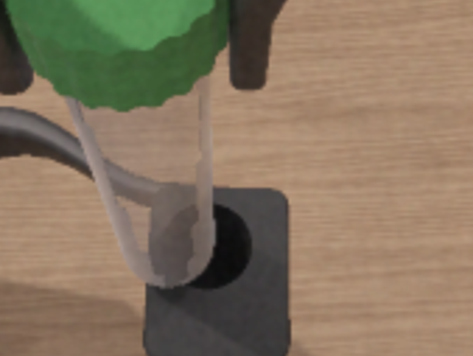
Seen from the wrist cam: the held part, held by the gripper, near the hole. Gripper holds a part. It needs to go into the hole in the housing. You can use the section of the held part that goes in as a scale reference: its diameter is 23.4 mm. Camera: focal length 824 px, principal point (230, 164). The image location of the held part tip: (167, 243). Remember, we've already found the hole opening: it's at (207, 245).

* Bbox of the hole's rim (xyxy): [162, 203, 252, 289]
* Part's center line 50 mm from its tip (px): (153, 168)
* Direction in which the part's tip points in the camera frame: [-0.01, 0.39, 0.92]
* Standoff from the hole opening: 7.5 mm
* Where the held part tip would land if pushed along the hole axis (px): (169, 251)
